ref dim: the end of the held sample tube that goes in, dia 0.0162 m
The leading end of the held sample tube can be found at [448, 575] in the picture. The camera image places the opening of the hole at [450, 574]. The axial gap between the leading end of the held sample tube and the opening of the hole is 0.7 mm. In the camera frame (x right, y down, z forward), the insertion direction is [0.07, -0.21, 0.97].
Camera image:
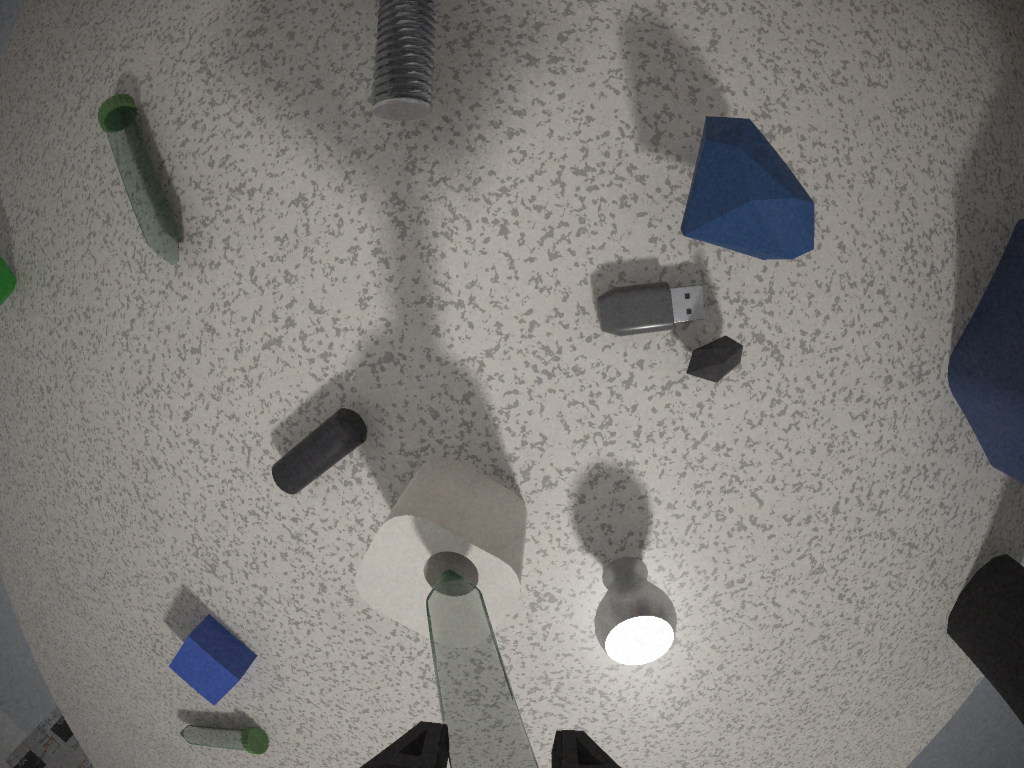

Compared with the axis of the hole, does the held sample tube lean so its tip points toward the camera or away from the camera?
Away
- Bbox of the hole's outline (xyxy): [423, 551, 478, 596]
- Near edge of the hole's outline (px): [458, 553]
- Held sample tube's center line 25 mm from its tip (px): [459, 626]
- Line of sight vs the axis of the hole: 37°
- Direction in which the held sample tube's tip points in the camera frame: [-0.22, -0.20, 0.95]
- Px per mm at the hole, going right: 3.3
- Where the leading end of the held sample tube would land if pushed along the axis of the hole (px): [449, 573]
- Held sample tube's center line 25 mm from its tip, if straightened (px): [431, 627]
